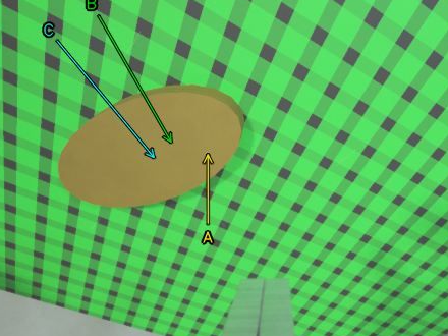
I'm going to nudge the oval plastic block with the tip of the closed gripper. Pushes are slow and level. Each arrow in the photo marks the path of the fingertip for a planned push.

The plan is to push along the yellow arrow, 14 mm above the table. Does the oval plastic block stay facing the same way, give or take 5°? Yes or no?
No

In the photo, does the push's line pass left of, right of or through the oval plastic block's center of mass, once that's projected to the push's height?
Right of it

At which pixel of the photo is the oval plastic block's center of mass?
[150, 151]

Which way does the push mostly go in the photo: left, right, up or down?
up

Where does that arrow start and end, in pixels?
From [208, 223] to [207, 154]
